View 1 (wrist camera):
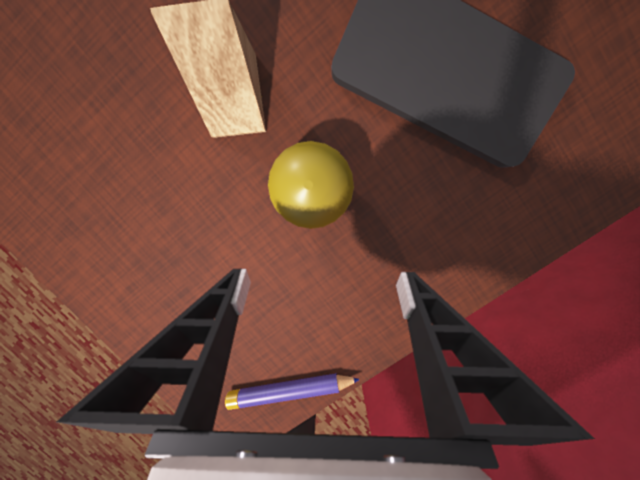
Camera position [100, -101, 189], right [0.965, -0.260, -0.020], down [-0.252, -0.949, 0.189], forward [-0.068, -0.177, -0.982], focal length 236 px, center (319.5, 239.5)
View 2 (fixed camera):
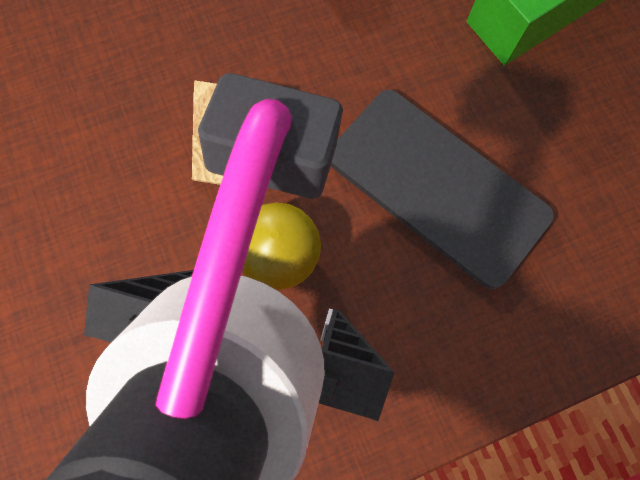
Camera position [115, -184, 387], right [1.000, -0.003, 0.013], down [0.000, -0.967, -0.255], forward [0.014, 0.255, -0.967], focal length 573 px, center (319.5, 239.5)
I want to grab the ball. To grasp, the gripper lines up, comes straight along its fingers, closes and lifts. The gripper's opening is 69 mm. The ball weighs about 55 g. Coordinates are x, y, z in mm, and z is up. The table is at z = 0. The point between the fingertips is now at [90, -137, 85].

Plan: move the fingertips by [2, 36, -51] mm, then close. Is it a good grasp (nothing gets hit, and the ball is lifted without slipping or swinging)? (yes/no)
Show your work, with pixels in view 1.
Open fingertips: [259, 197] and [365, 198]
Their height above the table: 34 mm
Way in: clear.
The fingers overlap it by 19 mm from their tips.
Width at the pads: 51 mm
Once gripped, the pads press on it about 15° from head-on.
Weight: about 55 g
Center of mass: [311, 186]
The pads can hold that.
Answer: yes

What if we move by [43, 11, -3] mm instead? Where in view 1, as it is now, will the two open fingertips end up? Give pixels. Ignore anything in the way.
[332, 228] and [485, 231]

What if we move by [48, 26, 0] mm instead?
[334, 192] and [496, 195]
